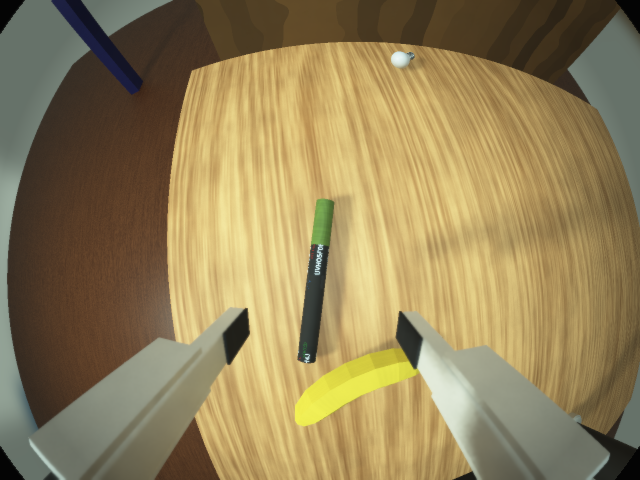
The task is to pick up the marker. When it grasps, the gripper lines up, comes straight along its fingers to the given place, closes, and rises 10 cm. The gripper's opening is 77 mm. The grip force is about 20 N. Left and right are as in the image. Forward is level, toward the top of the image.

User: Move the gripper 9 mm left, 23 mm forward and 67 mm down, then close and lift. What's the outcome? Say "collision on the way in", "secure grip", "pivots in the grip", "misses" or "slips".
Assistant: misses
